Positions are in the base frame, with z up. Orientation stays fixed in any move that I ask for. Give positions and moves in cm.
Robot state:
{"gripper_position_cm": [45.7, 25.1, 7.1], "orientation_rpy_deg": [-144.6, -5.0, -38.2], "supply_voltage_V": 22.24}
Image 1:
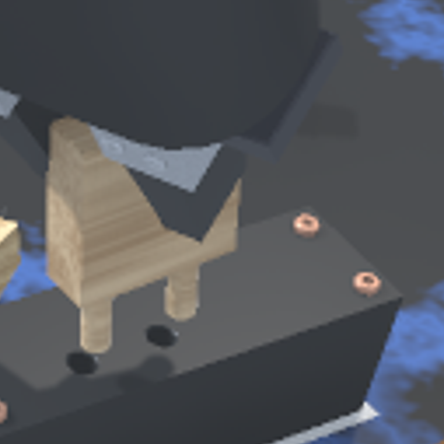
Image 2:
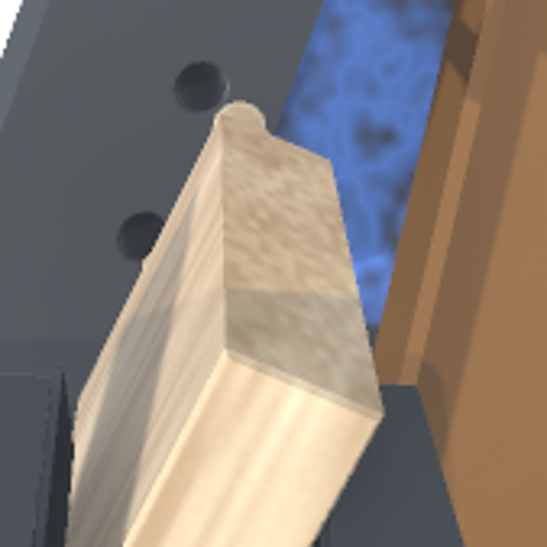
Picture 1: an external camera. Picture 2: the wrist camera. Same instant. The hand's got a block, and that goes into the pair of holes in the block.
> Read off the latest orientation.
[-144.6, -5.0, -38.2]
